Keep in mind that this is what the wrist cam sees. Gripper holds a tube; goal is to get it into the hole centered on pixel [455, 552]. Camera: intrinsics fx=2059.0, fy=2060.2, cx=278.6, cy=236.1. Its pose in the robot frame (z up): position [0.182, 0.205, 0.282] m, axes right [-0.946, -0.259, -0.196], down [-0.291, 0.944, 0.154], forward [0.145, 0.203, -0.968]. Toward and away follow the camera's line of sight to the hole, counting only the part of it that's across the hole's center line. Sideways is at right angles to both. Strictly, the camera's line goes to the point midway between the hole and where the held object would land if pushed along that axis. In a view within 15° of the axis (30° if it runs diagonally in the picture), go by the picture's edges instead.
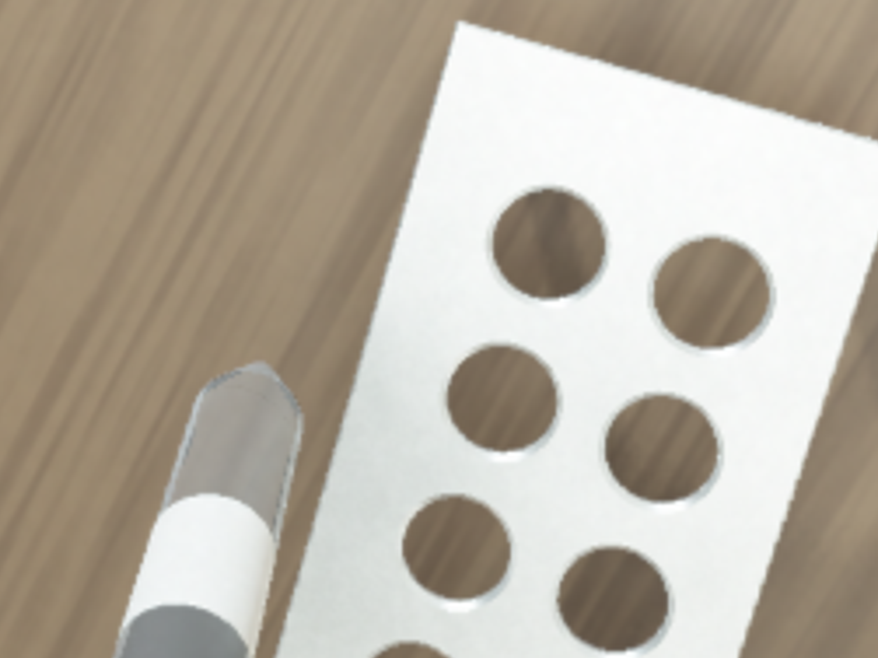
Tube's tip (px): (260, 373)
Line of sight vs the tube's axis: 29°
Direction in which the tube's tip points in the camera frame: [0.12, -0.41, 0.91]
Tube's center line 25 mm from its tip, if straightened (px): (210, 427)
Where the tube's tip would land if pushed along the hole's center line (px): (299, 331)
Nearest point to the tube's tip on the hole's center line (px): (431, 615)

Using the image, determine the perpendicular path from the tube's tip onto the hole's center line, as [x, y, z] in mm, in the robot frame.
[-26.5, 21.1, 0.0]

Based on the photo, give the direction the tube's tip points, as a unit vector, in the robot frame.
[0.14, -0.23, -0.96]

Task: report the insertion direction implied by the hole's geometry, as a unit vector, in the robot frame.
[0.00, 0.00, -1.00]

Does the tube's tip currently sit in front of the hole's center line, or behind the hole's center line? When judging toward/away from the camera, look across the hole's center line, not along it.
In front

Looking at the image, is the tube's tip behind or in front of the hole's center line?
In front

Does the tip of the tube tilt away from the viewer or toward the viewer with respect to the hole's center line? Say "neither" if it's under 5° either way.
Toward

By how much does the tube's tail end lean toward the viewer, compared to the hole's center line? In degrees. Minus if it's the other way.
-11

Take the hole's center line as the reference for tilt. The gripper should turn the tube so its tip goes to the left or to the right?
So the tip goes to the right.

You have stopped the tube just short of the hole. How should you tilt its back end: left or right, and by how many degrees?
Left, 11°
